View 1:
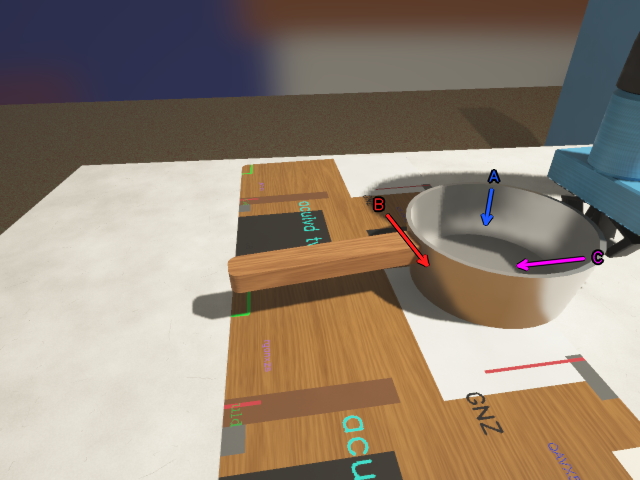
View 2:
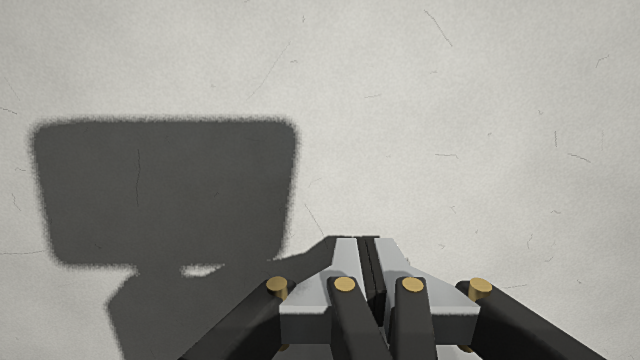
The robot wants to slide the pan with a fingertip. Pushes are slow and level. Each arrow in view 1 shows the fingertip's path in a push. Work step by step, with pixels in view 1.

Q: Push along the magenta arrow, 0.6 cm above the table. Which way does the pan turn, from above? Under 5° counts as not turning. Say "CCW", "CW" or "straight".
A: Center of mass: (478, 257)
Path: (583, 258) to (518, 265)
Looking along the push, its line passes 0.1 cm right of the center of mass.
That leaves almost no lever to turn it.
Answer: straight
